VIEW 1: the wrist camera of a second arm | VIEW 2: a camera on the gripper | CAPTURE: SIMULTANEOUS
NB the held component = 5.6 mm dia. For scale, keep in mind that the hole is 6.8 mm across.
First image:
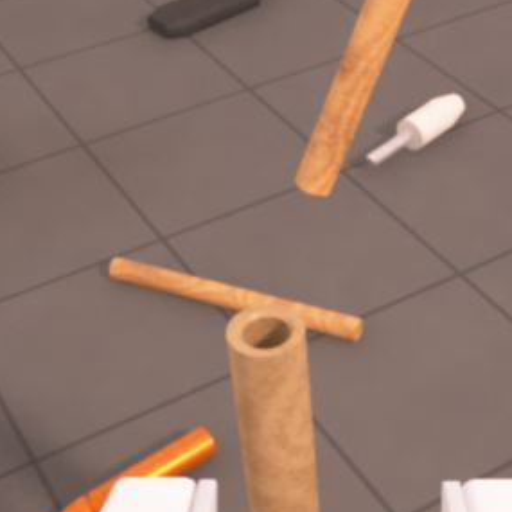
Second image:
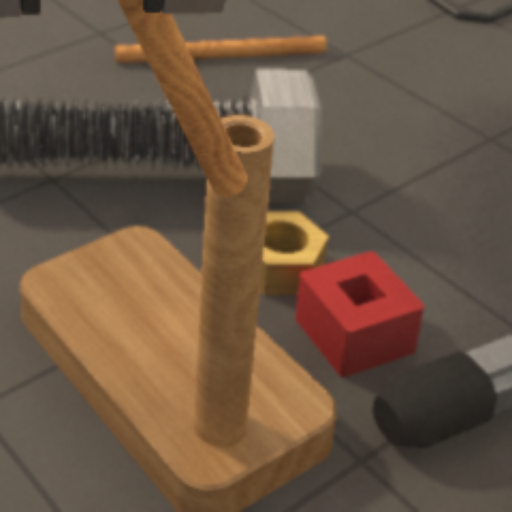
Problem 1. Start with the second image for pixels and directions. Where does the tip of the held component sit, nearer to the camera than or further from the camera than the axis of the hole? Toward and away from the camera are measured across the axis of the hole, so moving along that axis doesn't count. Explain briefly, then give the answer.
The second image: lower end at [230, 183], hole at [242, 133]
The first image: lower end at [311, 187], hole at [265, 329]
Let g be the gap along the axis, d the offset away from the second image's camera, and s the offset to the right in the second image
s ≈ -1.3 mm
In the second image it looks -7.7 mm out along the axis: 0.82 g + 0.57 d = -7.7
In the first image it looks 20.5 mm out along the axis: 0.75 g - 0.63 d + 0.22 s = 20.5
Solving: g = 7.4 mm, d = -24.2 mm
Answer: Nearer
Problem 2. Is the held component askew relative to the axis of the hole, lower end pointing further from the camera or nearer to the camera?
Further
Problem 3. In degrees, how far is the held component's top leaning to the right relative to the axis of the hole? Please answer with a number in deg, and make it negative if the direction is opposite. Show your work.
Lower end at [230, 183]
30 mm back along its center line: [162, 43]
If it were straight, that would be at [242, 9]
The difference has a component of 76.4 px to the left
At about 7.3 px/mm, that's 76.4 / 7.3 = 10.5 mm
Its top leans asin(10.5 / 30) = 20° that way, so its lower end points to the right
Answer: -20
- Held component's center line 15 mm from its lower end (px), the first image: [347, 99]
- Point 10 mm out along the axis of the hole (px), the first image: [259, 274]
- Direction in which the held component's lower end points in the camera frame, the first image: [-0.35, 0.80, 0.48]
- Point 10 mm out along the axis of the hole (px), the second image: [246, 84]
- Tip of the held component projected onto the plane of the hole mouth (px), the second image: [227, 222]
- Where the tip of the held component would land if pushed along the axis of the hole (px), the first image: [314, 227]
